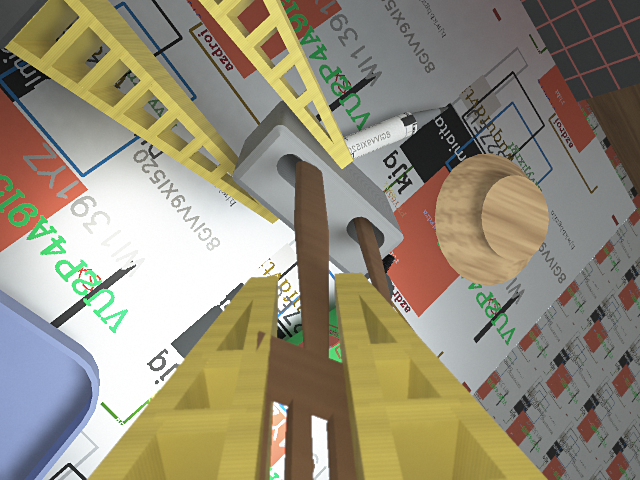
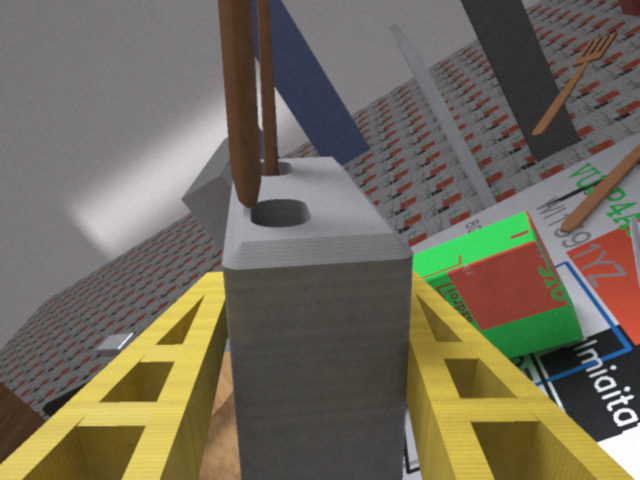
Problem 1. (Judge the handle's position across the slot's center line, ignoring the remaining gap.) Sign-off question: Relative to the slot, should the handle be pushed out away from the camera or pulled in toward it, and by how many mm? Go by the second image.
In toward the camera, 0.6 mm

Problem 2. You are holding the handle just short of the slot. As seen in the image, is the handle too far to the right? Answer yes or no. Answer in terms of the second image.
No
